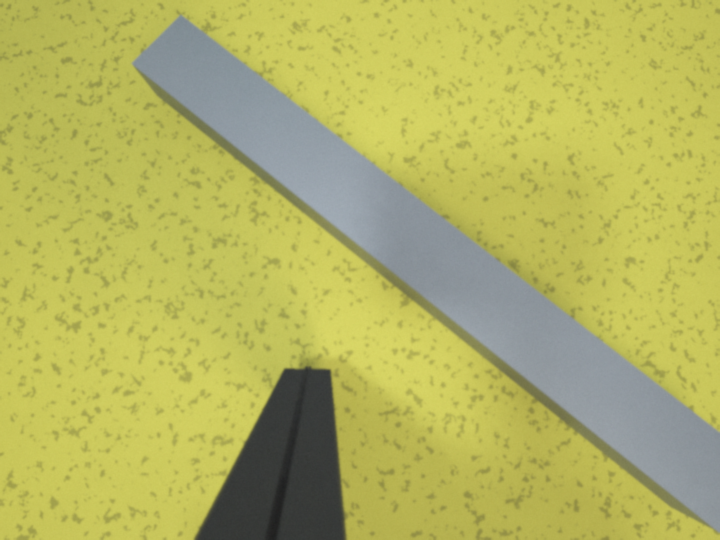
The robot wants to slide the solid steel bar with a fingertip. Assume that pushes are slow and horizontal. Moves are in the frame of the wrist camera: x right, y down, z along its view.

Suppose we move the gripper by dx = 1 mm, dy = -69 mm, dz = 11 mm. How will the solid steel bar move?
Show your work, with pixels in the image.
The push goes from [308, 391] to [317, 132].
In the image, it goes mostly up.
The center of mass is at [422, 257].
The push's line passes left of the center of mass.
Pushing up, left of the center of mass, turns it clockwise.
Answer: It slides, and turns clockwise by about 15° (seen from above).

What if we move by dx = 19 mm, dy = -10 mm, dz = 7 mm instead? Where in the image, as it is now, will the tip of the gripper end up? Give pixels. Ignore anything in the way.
[383, 347]

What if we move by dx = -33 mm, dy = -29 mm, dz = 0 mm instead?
[179, 278]
